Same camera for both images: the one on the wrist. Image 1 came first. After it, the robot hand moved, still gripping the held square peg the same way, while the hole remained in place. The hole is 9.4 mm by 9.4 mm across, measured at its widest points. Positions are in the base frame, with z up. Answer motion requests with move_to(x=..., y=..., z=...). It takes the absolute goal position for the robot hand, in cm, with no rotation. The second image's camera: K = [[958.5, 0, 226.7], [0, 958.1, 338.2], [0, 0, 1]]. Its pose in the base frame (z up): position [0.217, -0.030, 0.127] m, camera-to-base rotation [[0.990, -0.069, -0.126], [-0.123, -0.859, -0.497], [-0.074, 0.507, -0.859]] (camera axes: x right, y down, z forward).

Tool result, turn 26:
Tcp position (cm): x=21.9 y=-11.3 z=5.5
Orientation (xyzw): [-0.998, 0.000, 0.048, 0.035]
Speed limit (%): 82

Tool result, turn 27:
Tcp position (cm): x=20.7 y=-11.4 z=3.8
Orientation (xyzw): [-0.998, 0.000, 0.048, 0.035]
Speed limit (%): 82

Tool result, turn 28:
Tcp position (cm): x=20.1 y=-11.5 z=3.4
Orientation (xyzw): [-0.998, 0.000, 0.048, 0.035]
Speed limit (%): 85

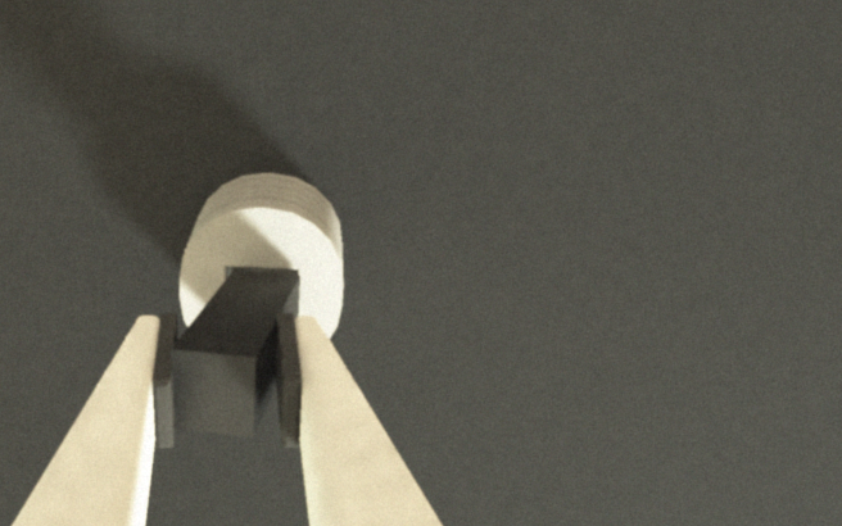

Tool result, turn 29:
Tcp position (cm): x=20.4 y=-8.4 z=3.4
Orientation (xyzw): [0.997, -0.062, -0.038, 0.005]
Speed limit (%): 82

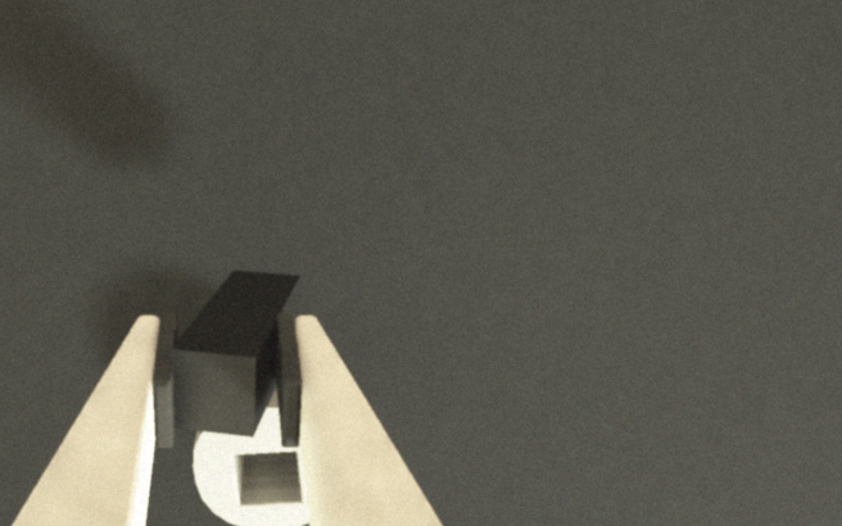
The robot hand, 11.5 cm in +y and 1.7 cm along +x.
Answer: move_to(x=22.1, y=3.1, z=3.4)
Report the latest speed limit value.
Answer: 82%
